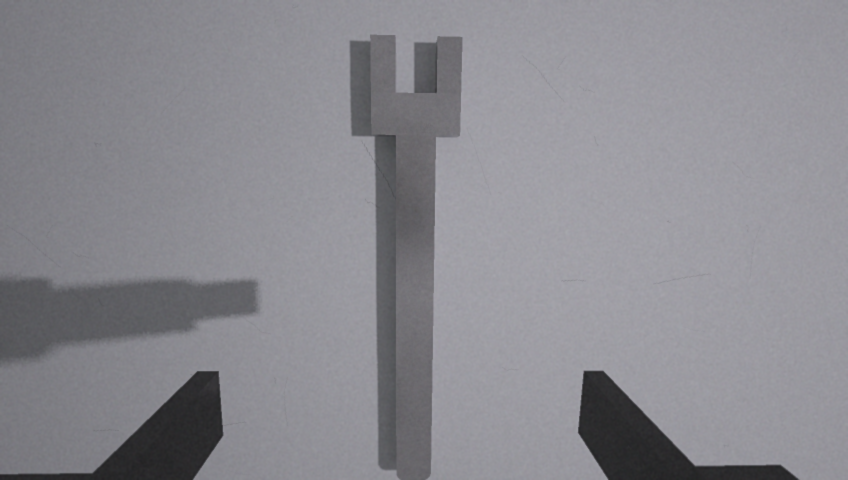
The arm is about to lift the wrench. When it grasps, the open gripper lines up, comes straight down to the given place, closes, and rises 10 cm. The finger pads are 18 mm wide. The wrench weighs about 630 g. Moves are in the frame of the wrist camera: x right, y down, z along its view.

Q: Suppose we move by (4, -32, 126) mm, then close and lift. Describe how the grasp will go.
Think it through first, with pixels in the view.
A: Open fingertips: (338, 258) and (504, 260)
Their height above the table: 6 mm
Way in: clear.
The fingers overlap it by 6 mm from their tips.
Width at the pads: 21 mm
Once gripped, the pads press on it head-on.
Weight: about 630 g
Center of mass: (414, 256), 2 mm horizontally from the middle of where it's gripped
The pads can hold that.
Answer: It's held firmly, and lifts cleanly.

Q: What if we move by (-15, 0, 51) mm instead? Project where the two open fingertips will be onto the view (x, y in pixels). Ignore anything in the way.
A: (248, 349) and (491, 349)

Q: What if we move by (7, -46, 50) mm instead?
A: (305, 231) and (548, 234)

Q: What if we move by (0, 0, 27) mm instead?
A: (263, 369) and (548, 368)

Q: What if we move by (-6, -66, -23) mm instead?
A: (142, 127) and (592, 137)
